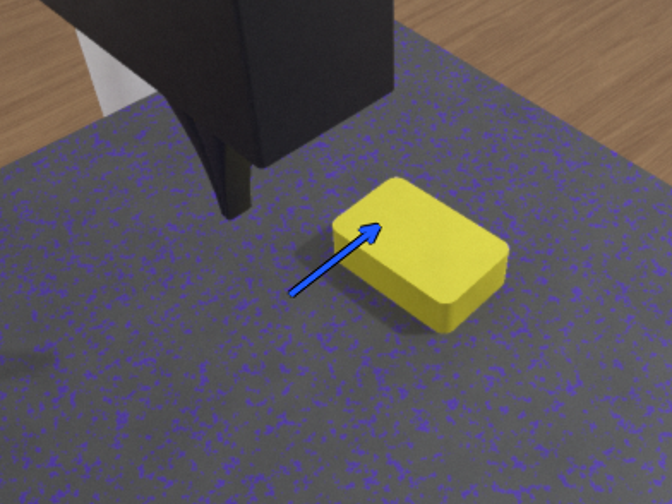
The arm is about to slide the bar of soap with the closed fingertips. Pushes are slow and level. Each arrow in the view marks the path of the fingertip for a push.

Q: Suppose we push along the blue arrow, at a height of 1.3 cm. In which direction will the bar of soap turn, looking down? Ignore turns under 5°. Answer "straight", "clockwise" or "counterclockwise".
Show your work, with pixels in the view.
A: The push goes from (291, 293) to (377, 227).
In the view, it goes mostly right.
The center of mass is at (419, 252).
The push's line passes above the center of mass.
Pushing right, above the center of mass, turns it clockwise.
Answer: clockwise
